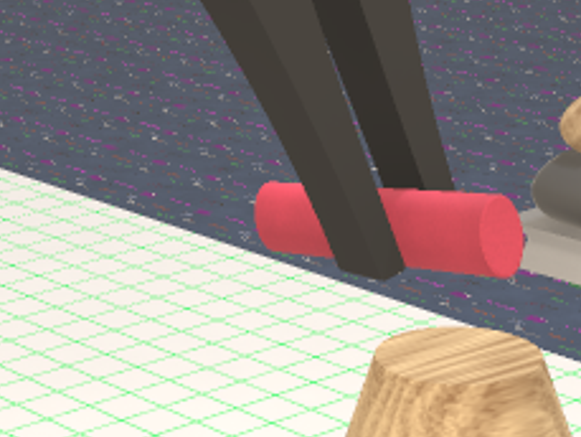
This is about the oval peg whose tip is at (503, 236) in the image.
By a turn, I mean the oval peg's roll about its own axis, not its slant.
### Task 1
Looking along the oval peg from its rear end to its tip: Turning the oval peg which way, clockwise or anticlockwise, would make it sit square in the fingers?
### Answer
clockwise
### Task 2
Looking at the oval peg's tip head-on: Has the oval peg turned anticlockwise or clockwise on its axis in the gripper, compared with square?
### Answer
clockwise
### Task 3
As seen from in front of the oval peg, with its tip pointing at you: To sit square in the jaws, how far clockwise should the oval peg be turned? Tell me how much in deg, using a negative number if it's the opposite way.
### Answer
-16
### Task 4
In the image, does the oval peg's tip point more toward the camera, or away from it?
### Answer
toward
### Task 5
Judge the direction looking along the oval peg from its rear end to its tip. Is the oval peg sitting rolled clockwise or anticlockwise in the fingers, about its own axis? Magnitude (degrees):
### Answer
anticlockwise, 16°
